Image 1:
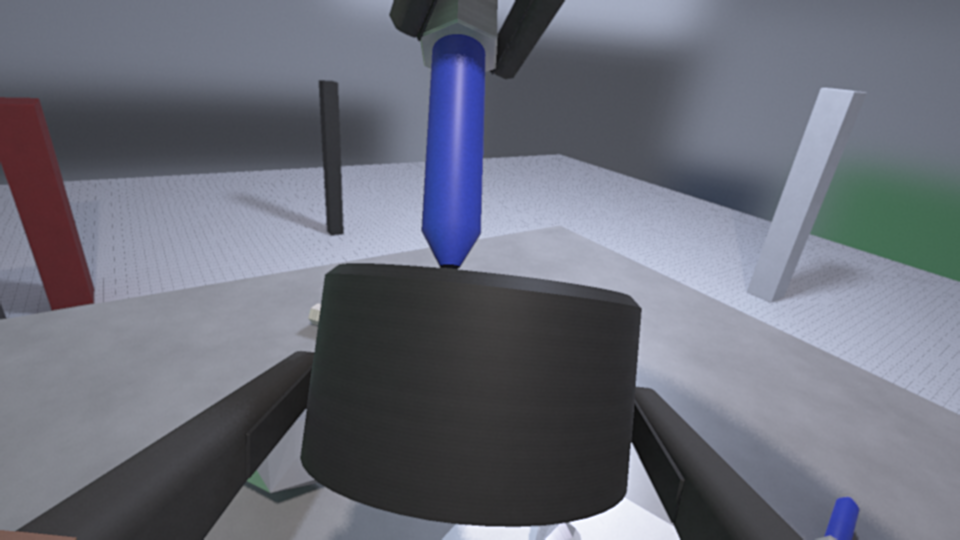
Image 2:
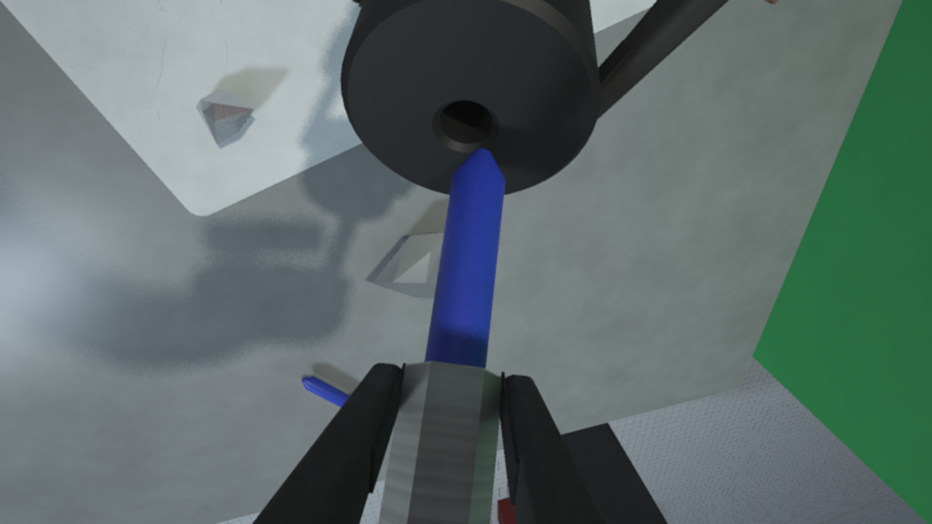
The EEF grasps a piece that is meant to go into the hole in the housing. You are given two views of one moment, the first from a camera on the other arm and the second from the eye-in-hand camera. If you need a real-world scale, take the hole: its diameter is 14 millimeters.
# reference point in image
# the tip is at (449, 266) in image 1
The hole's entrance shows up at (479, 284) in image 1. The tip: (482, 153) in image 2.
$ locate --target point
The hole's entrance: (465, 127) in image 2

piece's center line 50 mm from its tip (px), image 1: (458, 74)
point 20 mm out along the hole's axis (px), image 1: (489, 194)
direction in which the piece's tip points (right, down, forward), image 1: [-0.02, 0.96, -0.27]
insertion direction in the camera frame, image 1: [-0.11, 0.99, -0.08]
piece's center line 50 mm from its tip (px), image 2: (458, 342)
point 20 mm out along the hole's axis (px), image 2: (459, 186)
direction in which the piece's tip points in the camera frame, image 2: [0.11, -0.93, 0.35]
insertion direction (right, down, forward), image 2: [0.07, -0.84, 0.53]
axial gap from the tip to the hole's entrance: 3.2 mm
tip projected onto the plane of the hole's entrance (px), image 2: (482, 145)
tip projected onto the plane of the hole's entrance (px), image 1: (448, 281)
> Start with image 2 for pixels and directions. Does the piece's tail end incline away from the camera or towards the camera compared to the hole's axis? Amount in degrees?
away, 12°
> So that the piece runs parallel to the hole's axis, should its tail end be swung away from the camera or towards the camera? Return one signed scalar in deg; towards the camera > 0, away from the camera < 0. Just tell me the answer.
12
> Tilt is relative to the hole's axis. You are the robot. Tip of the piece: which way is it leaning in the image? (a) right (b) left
a
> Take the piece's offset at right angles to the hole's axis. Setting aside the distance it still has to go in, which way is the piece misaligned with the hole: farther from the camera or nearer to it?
Farther
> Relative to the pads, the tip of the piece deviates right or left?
right
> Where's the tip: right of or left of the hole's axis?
right
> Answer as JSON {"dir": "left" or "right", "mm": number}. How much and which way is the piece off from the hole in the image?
{"dir": "right", "mm": 4.9}
